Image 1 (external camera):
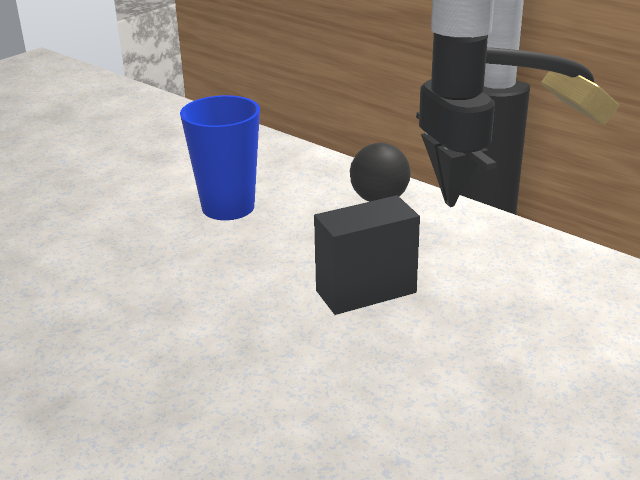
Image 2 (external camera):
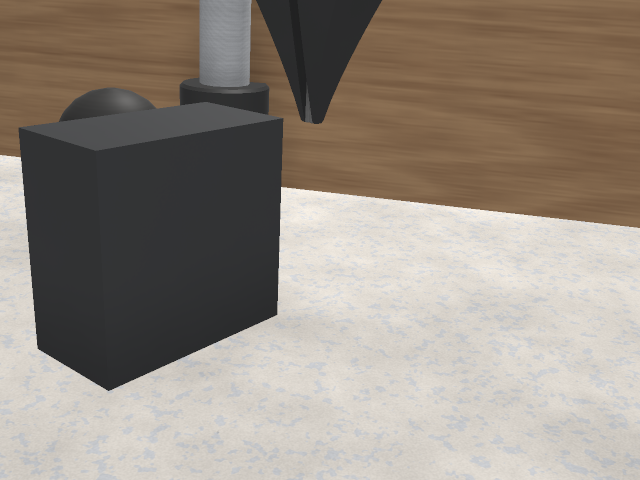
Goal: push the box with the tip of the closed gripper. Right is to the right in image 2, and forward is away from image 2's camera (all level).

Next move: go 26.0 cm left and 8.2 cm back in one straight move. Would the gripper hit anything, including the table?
Yes.
